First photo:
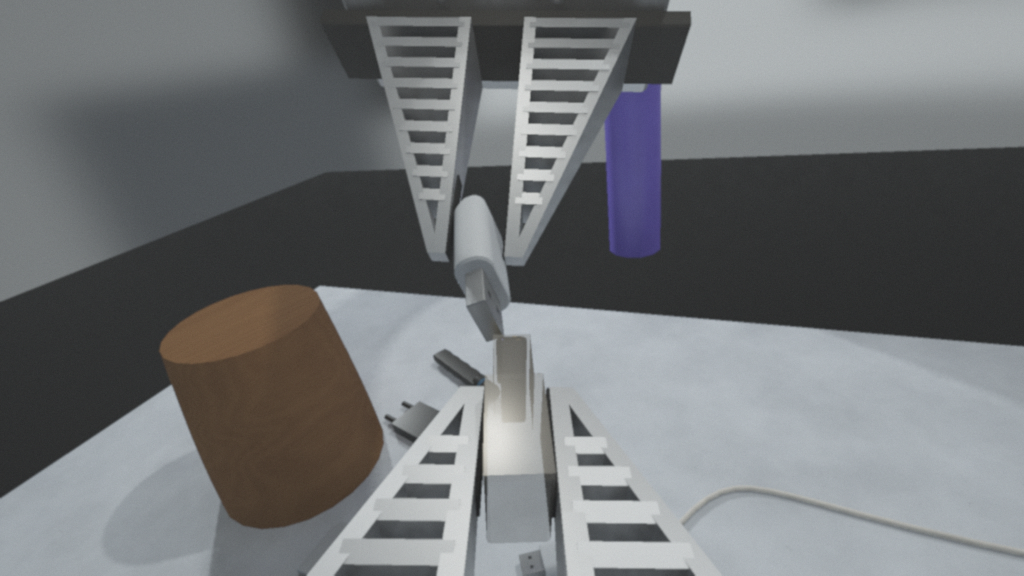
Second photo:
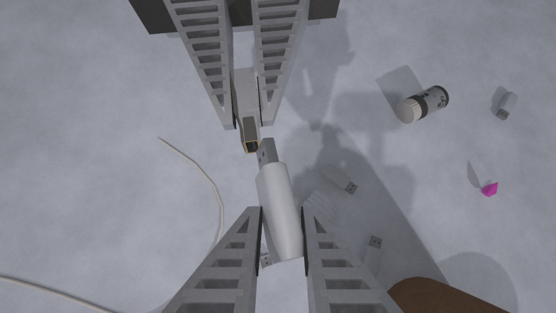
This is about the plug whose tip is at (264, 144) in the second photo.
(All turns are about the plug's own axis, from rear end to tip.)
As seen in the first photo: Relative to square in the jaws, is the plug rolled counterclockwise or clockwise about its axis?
counterclockwise

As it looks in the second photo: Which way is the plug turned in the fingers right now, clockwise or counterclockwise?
clockwise

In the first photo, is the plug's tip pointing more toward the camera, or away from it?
toward

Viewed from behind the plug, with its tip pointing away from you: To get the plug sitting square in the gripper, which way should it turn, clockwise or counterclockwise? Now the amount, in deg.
counterclockwise, 19.4 degrees
